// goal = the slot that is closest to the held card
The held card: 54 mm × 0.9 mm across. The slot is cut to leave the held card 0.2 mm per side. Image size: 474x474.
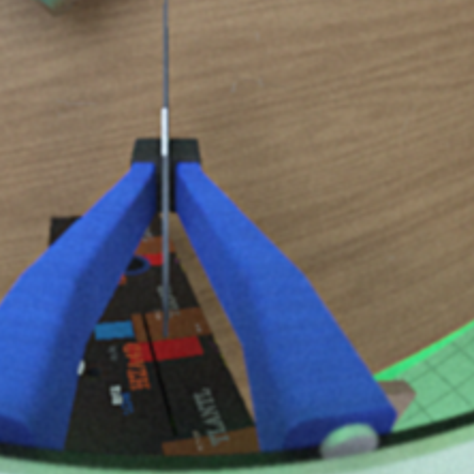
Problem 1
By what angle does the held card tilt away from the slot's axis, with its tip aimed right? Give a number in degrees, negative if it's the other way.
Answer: -1.1

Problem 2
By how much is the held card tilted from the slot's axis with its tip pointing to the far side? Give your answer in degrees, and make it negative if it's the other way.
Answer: -29.1

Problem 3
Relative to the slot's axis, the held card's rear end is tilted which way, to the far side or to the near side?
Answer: far side

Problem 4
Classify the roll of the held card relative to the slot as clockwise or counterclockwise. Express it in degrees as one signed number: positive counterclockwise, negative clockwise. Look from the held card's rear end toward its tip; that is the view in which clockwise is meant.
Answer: -11.1

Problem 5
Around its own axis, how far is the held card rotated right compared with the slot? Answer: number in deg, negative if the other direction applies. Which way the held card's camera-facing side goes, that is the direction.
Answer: -11.1

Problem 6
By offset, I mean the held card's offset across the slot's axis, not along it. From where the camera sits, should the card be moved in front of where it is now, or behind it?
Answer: in front

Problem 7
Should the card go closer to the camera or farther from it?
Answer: Closer

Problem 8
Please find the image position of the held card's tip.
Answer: (166, 320)

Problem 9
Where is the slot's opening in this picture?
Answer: (156, 366)

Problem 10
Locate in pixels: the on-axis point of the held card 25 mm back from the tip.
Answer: (166, 231)

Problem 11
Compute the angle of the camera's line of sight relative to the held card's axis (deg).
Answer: 81.9°

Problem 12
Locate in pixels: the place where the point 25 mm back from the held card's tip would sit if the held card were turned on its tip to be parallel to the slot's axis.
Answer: (165, 241)

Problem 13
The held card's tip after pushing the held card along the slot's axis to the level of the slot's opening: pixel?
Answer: (167, 361)

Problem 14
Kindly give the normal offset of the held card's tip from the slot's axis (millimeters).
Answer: 4 mm
